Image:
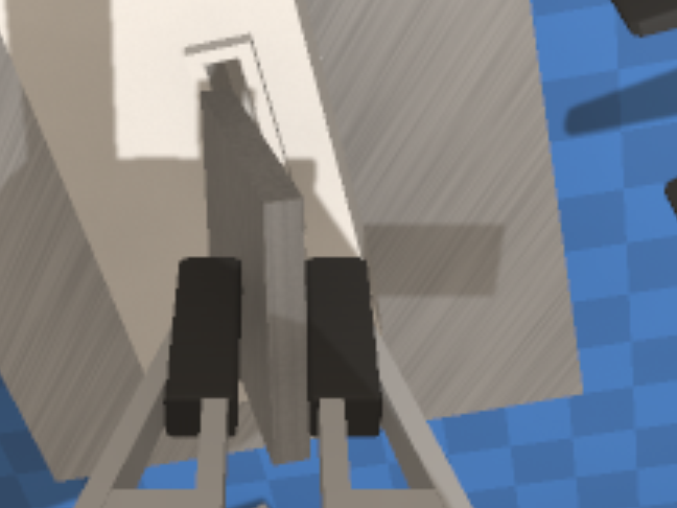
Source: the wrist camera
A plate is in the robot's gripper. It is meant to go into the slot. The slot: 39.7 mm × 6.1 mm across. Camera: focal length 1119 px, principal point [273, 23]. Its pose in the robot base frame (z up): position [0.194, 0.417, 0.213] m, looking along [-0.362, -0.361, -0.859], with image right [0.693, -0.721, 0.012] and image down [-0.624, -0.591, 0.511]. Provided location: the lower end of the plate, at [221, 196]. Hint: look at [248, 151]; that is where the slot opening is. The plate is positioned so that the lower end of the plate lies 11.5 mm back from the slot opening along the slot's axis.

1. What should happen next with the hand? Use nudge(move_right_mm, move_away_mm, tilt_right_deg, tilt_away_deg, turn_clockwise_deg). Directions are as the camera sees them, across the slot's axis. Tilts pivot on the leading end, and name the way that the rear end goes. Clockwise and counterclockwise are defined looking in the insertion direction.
nudge(4.7, -1.0, -12, 17, -13)
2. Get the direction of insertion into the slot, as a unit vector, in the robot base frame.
[0.00, 0.00, -1.00]
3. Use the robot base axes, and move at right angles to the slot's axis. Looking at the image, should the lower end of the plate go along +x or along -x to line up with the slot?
+x
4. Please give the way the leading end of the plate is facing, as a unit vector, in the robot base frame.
[-0.35, -0.03, -0.94]
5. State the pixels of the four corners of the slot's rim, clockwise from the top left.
[204, 66], [238, 59], [289, 229], [258, 235]
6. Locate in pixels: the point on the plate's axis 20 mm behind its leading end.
[244, 245]
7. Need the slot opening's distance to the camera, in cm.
20.6 cm
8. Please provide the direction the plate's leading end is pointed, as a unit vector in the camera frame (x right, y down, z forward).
[-0.23, -0.24, 0.94]
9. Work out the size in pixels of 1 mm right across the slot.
5.5
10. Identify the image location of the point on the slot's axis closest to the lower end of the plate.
[248, 192]
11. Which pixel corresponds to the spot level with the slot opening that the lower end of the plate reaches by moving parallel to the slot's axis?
[223, 155]
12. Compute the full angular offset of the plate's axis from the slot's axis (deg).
21
